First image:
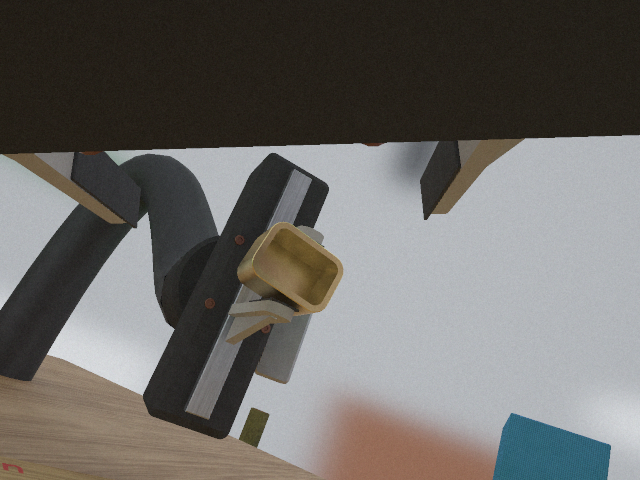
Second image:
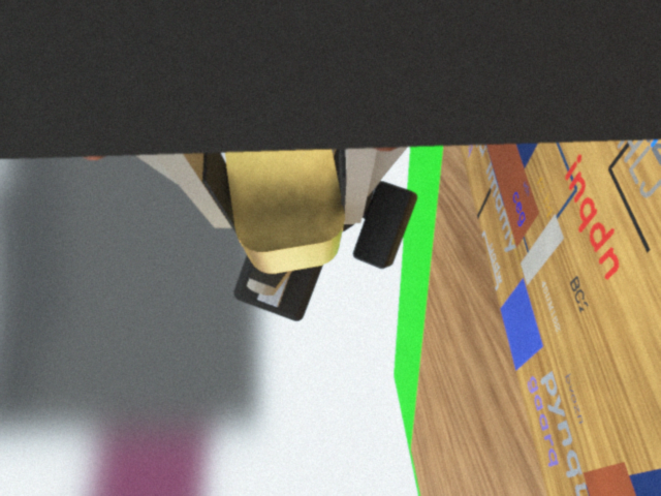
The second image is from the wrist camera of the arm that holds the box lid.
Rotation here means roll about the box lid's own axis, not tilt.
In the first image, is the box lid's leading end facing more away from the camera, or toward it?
Toward

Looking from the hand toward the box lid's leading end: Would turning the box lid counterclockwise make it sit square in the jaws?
No

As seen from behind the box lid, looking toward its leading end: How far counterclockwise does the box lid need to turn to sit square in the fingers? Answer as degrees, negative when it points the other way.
-9

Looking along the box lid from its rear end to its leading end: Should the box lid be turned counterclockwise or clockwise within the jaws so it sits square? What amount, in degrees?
9° clockwise
